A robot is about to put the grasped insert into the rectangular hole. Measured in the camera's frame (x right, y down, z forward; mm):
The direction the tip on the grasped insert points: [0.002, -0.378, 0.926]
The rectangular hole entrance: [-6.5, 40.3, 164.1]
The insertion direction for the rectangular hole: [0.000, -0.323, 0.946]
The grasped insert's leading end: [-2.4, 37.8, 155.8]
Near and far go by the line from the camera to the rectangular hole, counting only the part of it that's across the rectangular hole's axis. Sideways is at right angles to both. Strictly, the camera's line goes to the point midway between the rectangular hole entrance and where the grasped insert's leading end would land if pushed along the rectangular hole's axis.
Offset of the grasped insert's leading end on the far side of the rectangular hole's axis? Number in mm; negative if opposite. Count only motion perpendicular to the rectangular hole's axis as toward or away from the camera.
-5
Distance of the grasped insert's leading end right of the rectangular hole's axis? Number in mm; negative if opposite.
4
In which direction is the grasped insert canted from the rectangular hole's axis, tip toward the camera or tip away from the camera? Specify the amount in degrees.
toward, 3 degrees
